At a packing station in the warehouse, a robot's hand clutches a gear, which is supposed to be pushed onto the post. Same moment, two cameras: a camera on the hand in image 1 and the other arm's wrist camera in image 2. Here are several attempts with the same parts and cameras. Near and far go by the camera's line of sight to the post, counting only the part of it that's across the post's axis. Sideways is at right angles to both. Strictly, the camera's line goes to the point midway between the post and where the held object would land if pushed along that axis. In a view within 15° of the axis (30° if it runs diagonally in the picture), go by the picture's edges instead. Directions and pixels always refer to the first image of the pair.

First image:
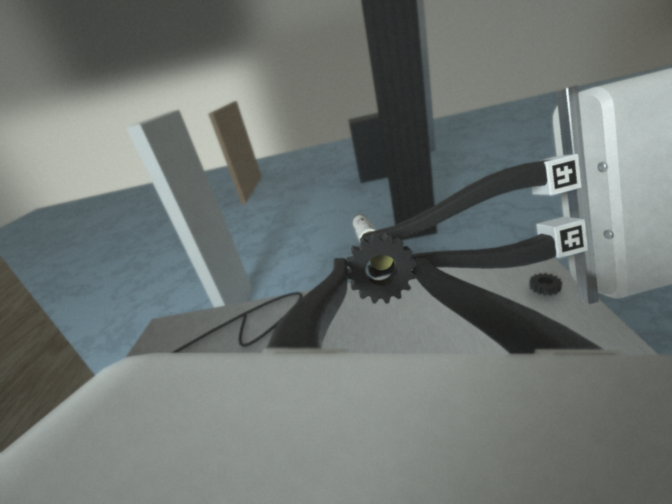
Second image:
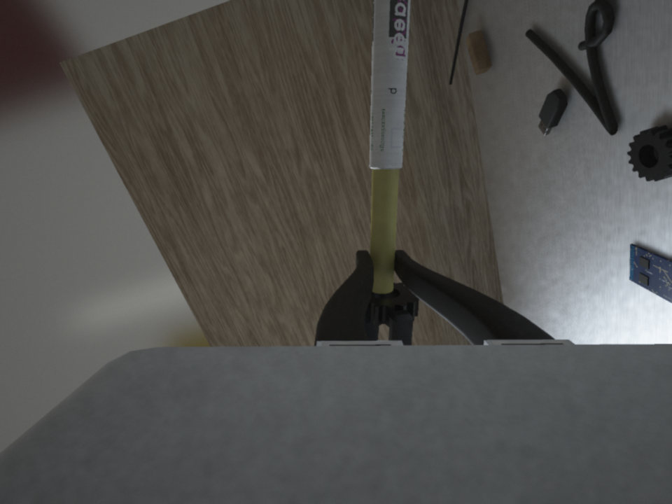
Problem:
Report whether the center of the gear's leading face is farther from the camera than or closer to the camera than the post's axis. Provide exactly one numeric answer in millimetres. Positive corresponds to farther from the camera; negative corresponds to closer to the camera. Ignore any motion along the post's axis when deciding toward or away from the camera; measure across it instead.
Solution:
1.5
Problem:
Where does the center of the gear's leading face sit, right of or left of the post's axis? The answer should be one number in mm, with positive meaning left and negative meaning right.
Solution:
2.5
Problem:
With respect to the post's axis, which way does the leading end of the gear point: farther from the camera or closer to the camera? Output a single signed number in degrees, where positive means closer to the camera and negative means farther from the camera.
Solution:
0
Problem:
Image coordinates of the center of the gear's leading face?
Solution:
[379, 265]
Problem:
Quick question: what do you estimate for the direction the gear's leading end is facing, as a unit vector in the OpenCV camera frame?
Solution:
[0.00, -0.21, 0.98]

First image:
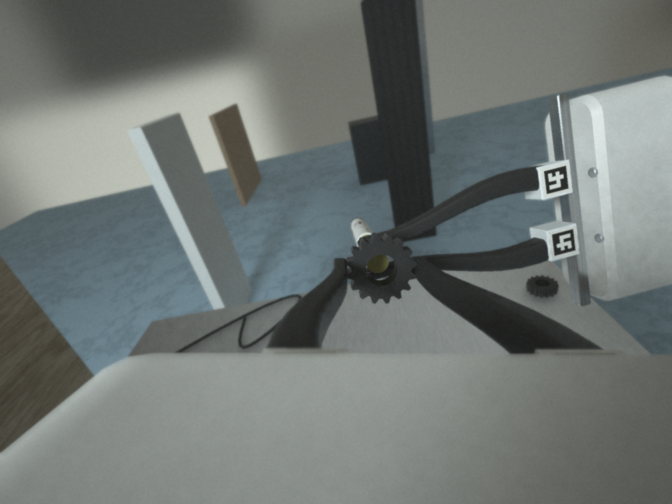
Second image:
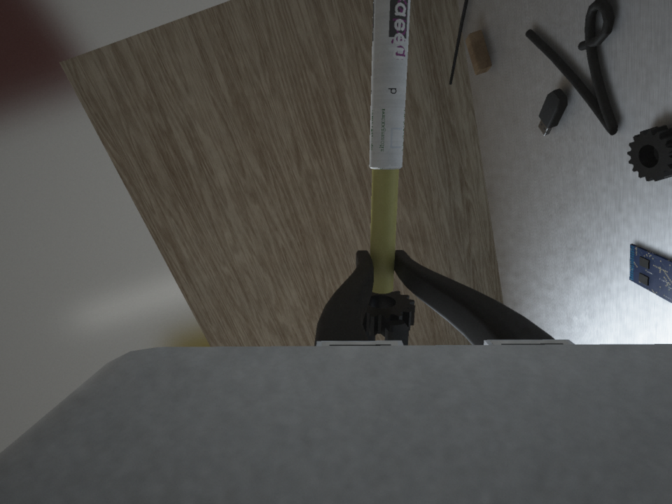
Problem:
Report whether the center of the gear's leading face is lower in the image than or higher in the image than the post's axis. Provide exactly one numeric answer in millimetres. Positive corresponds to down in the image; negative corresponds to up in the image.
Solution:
0.0
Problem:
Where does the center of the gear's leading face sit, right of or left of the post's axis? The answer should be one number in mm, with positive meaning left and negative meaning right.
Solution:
0.0
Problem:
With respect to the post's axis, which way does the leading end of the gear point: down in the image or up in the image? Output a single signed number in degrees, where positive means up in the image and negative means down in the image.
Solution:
0
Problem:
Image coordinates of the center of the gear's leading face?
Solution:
[379, 265]
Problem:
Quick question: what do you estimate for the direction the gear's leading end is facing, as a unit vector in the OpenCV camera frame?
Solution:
[0.00, -0.20, 0.98]

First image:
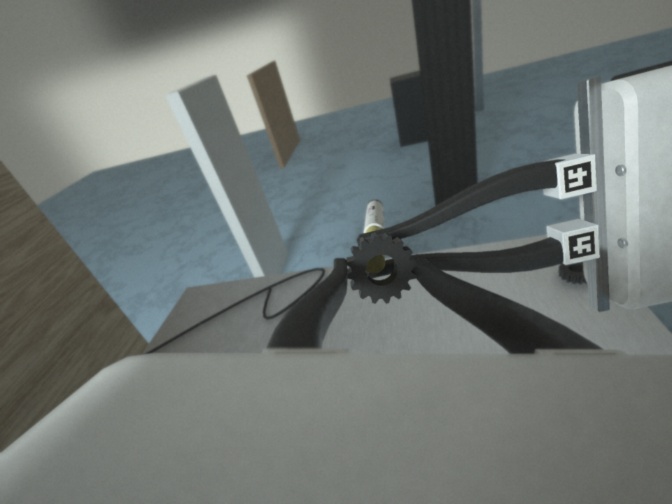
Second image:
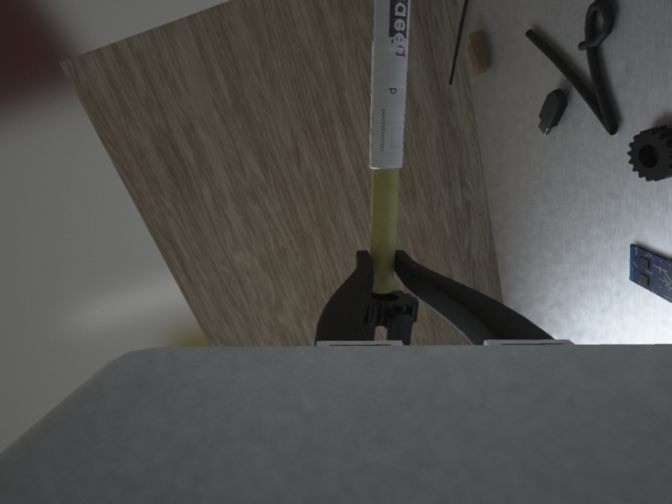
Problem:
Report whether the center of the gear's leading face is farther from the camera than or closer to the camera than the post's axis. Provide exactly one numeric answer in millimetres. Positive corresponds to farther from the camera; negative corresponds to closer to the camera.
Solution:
0.4
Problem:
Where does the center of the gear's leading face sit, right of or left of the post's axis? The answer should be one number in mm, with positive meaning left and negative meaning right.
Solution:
-2.6
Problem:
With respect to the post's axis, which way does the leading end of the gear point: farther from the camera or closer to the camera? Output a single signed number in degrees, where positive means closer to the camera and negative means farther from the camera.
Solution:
-6
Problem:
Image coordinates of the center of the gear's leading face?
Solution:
[379, 265]
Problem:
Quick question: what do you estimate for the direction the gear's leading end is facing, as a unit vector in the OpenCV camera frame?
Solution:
[0.00, -0.20, 0.98]

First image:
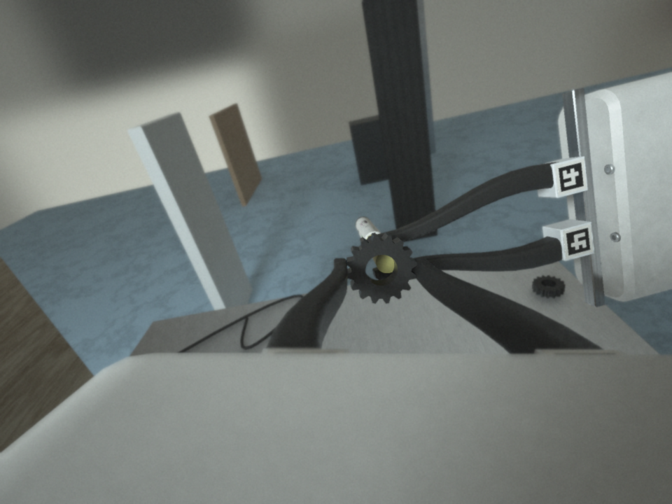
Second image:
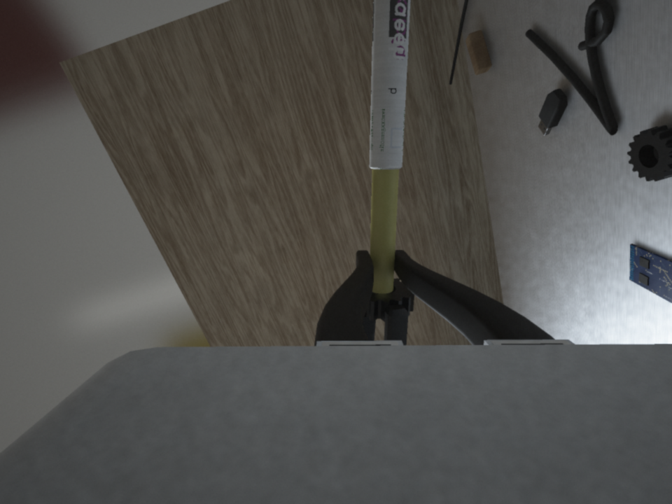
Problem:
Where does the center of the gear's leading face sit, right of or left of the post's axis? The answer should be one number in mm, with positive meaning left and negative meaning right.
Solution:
4.2
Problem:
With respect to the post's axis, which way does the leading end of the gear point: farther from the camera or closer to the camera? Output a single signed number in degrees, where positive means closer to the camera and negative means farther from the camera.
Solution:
0
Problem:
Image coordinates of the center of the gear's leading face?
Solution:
[379, 265]
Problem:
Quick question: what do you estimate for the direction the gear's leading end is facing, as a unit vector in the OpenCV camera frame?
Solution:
[0.00, -0.20, 0.98]
